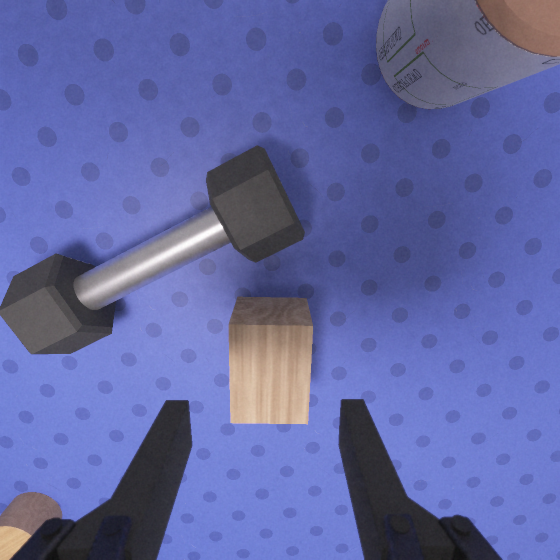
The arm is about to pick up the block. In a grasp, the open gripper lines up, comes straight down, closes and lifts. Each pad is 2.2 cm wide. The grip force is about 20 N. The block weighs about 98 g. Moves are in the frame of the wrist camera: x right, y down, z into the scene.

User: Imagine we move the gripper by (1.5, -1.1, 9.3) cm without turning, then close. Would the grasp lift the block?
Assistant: No.

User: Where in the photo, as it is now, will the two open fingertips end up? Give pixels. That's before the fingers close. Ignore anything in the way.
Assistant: (248, 351) and (339, 350)

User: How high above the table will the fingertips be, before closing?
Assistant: 2.6 cm
